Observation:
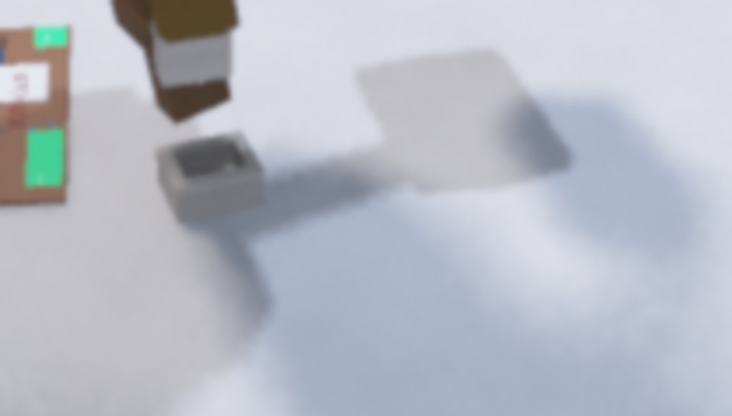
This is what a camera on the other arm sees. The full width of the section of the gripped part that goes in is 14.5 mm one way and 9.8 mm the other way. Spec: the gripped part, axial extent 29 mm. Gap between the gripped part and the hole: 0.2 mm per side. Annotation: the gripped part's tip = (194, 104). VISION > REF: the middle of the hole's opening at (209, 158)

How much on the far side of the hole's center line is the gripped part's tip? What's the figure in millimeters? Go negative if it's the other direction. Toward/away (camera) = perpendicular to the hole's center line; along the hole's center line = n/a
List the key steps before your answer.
Tip at (194, 104), hole at (209, 158)
Gap along the axis ≈ 9.6 mm
Pushed straight in, it lands at (195, 140)
Its miss has a component of 18.9 px away from the camera
Scale that way ≈ 2.68 px/mm
Offset = 18.9 / 2.68 = 7.1 mm
Answer: 7.1

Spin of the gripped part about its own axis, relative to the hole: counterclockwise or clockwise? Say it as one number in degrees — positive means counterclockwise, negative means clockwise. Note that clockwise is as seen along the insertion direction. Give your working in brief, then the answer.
Across its tip, its midline runs from (168, 116) to (220, 93)
Matched to the hole, that would run from (167, 114) to (222, 95)
So it's rolled about 9° counterclockwise
Answer: 9

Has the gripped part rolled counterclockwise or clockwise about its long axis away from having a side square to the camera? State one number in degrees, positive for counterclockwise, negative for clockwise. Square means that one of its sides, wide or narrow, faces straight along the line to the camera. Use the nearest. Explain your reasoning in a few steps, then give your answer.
Across its tip, its midline runs from (168, 116) to (220, 93)
Square to the camera, that would run from (166, 111) to (223, 98)
So it's rolled about 19° counterclockwise
Answer: 19
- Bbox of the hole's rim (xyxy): [171, 139, 248, 178]
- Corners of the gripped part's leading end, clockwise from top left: (160, 107), (212, 85), (229, 102), (176, 125)
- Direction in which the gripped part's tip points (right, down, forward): [0.16, 0.70, 0.70]
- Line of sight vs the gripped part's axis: 57°
